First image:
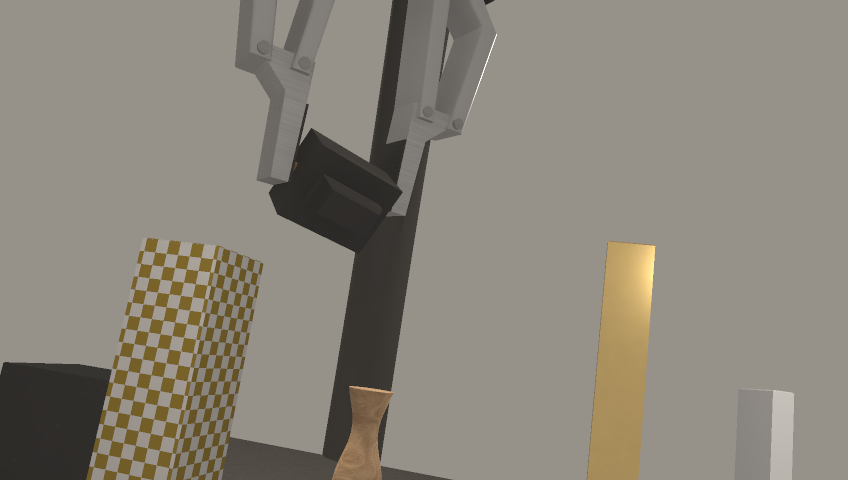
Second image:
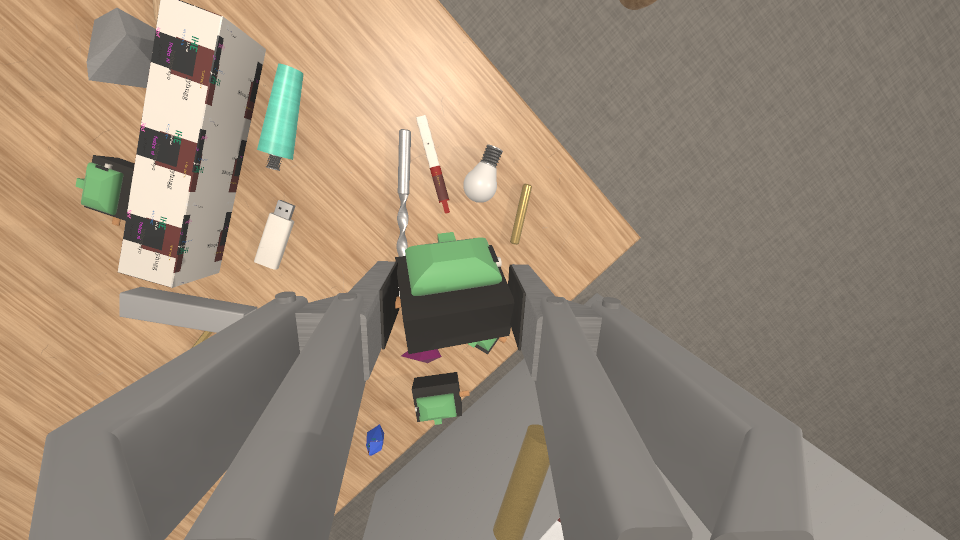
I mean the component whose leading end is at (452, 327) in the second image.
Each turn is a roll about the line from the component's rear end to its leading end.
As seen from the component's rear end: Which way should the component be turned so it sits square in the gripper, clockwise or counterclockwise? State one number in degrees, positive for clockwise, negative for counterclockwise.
+12.2
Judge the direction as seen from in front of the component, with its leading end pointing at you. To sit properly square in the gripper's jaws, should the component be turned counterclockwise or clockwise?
Counterclockwise
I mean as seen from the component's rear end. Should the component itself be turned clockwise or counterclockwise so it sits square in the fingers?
Clockwise
